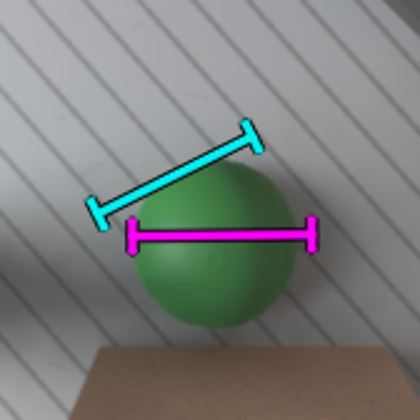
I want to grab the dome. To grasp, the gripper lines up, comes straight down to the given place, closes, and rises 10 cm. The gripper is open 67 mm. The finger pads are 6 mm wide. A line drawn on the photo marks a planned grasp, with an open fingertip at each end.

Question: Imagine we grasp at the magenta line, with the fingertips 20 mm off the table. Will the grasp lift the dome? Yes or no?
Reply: No
